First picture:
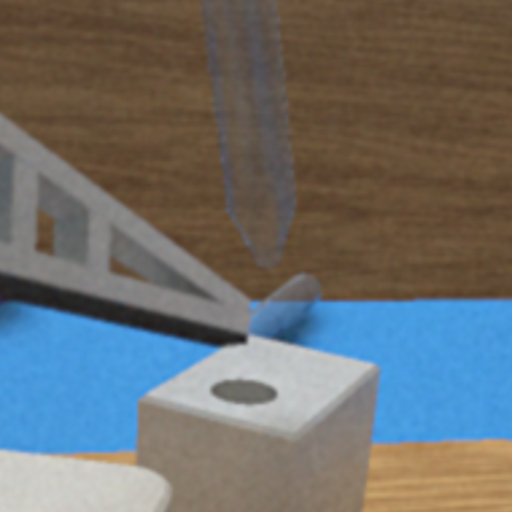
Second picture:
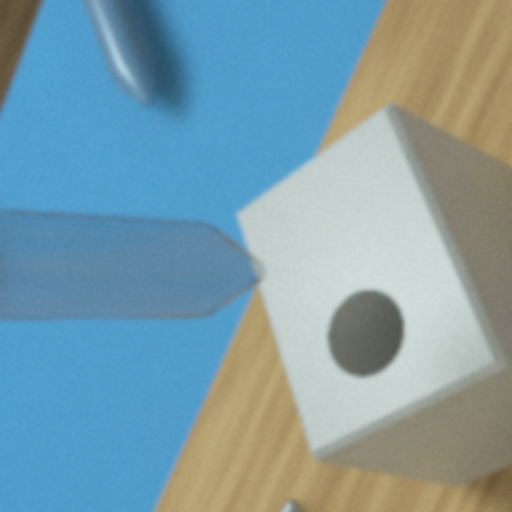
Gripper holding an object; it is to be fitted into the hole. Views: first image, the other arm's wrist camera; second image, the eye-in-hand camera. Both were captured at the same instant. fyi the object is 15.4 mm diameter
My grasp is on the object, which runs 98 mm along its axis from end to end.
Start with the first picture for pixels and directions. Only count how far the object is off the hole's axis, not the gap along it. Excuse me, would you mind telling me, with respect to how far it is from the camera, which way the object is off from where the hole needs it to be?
Too far from the camera
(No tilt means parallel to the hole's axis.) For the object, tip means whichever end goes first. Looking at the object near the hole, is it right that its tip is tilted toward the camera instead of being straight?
No
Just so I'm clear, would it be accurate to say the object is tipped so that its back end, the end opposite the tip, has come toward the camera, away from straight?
Yes
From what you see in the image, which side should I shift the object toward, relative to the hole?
The left
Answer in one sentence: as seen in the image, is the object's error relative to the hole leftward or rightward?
Its error is rightward.
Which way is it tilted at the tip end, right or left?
right
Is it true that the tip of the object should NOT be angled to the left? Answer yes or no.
no
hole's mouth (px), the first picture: x=244, y=391
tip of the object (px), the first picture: x=268, y=265
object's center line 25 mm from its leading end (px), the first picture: x=256, y=155
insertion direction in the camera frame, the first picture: [-0.10, 0.88, 0.46]
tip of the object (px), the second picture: x=257, y=271
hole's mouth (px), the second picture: x=364, y=332
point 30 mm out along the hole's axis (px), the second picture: x=256, y=299
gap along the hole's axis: 30.5 mm
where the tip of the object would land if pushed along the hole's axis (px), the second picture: x=367, y=307
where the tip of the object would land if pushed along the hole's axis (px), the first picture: x=259, y=388
